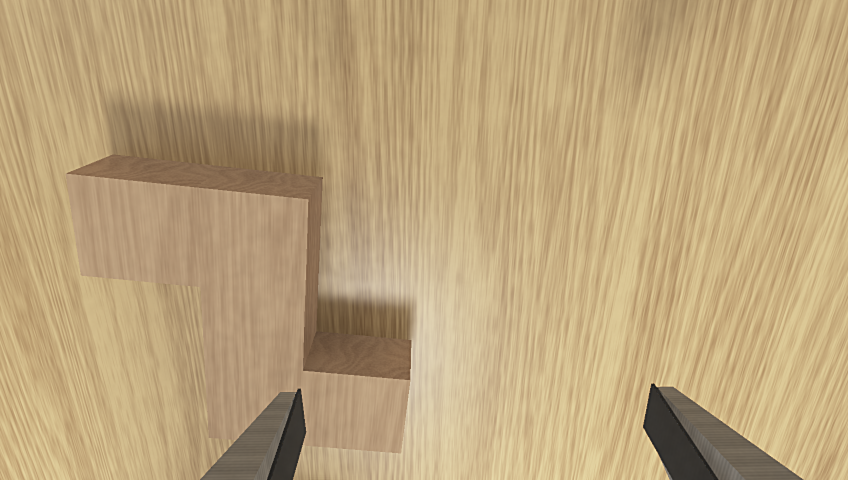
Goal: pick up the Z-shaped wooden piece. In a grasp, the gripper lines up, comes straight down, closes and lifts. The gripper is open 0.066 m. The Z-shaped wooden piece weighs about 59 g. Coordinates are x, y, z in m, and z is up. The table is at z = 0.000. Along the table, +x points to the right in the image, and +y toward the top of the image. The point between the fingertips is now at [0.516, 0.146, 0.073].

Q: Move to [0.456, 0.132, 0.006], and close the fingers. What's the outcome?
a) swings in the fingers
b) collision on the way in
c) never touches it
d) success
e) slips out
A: d

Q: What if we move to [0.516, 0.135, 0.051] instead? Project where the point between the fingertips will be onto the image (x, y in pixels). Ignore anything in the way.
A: [462, 383]

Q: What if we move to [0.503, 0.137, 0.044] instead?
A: [410, 358]
